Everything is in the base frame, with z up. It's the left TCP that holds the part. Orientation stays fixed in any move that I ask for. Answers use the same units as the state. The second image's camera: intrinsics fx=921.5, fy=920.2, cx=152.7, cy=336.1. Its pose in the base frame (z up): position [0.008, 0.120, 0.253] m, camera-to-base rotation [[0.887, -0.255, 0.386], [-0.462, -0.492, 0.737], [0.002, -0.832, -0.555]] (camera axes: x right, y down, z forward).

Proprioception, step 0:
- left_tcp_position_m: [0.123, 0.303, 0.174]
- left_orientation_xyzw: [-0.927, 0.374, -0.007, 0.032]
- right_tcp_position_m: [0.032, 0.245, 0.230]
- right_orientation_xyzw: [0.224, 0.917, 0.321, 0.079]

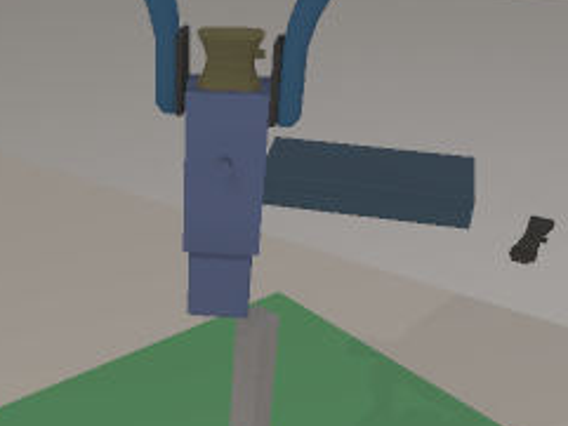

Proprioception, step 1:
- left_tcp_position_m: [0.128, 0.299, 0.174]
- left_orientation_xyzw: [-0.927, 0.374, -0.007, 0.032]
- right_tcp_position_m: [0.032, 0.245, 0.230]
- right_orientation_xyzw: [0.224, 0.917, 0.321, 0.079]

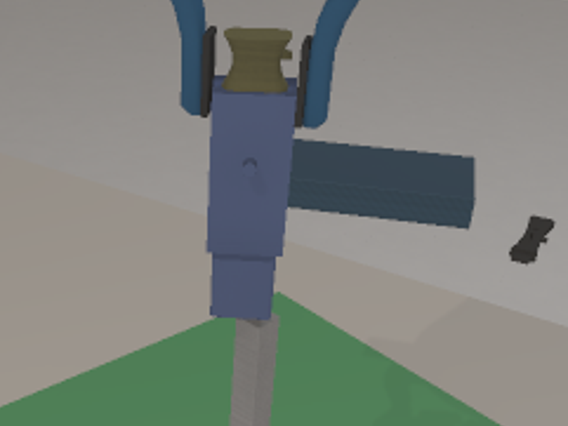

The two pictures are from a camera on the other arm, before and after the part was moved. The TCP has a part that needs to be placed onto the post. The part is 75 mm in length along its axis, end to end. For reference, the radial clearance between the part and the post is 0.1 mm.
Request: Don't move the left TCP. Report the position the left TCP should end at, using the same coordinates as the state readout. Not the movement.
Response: [0.128, 0.299, 0.174]

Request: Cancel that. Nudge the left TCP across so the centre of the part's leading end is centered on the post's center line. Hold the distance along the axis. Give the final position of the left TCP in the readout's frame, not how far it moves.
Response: [0.131, 0.295, 0.174]
